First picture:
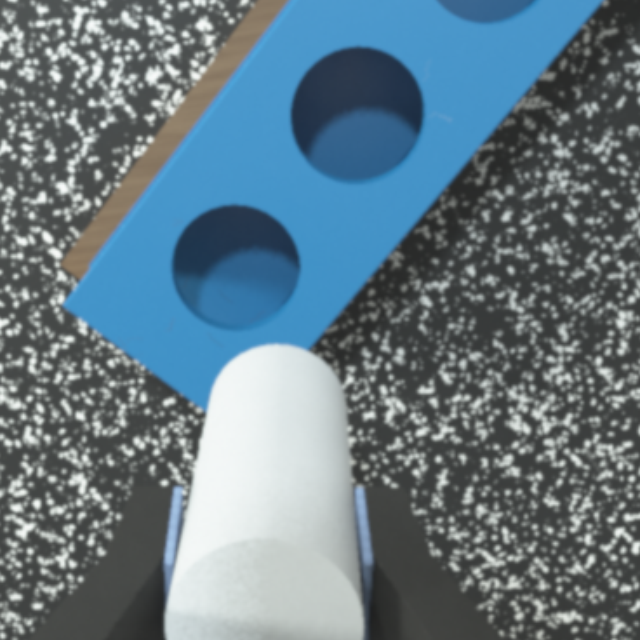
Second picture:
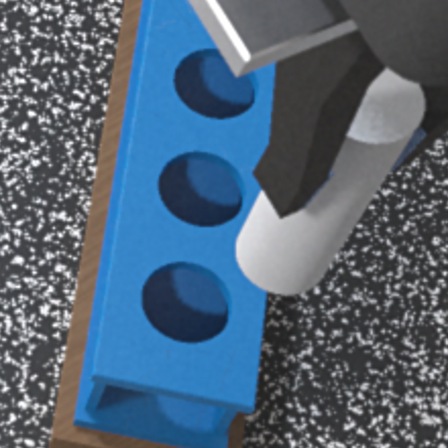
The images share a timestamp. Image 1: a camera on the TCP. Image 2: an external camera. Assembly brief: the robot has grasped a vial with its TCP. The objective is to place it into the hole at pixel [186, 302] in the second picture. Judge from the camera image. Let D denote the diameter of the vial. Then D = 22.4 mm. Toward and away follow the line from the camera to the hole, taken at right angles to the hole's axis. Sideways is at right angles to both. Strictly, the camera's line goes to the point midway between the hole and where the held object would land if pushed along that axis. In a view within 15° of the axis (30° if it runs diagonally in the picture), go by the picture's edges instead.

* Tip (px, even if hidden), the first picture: [278, 408]
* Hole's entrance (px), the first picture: [235, 269]
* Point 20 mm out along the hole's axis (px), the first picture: [230, 296]
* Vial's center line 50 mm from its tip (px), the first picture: [269, 542]
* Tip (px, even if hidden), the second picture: [280, 256]
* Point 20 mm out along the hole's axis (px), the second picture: [202, 268]
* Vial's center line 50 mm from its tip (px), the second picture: [339, 151]
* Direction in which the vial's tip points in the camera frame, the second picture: [0.00, 0.46, 0.89]
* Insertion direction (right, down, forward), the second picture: [0.00, 0.46, 0.89]
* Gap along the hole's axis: 42.1 mm
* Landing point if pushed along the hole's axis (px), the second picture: [240, 327]
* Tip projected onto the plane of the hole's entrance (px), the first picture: [282, 333]

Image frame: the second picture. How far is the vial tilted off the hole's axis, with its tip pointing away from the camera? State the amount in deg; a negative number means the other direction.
0

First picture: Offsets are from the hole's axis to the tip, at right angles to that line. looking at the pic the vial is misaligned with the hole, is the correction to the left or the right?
to the left

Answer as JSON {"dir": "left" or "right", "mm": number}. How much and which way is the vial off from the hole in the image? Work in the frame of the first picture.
{"dir": "right", "mm": 10.5}
